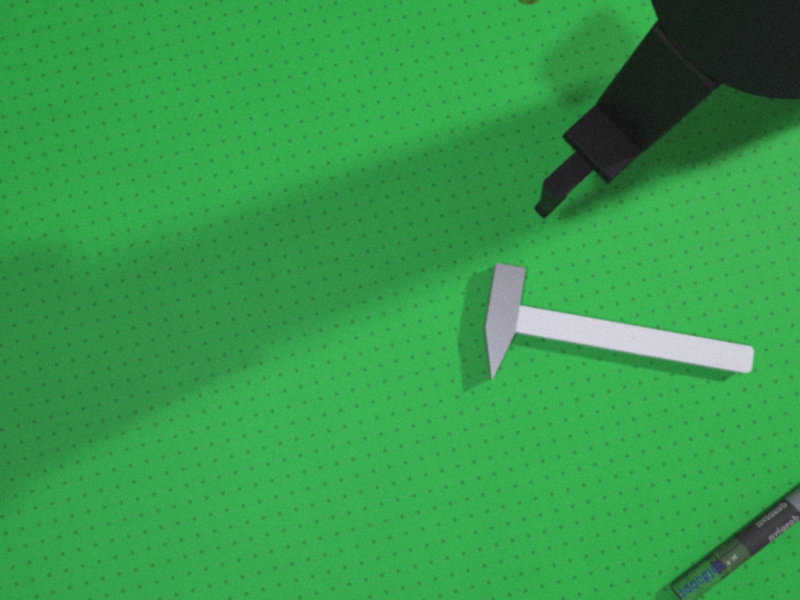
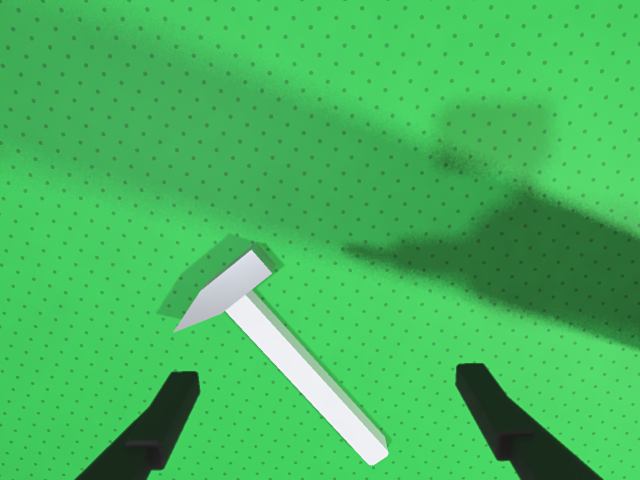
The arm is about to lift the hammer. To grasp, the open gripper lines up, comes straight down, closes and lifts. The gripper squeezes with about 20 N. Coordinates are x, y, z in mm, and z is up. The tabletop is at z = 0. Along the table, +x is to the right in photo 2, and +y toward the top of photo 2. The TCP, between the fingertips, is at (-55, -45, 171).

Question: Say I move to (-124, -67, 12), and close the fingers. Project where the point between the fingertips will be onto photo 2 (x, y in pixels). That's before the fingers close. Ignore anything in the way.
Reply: (221, 272)

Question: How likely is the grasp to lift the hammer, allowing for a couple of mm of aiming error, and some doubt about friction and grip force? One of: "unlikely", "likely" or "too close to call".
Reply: too close to call

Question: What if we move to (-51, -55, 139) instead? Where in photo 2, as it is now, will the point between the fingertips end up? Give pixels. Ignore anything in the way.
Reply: (337, 352)

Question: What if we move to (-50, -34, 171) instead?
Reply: (343, 343)
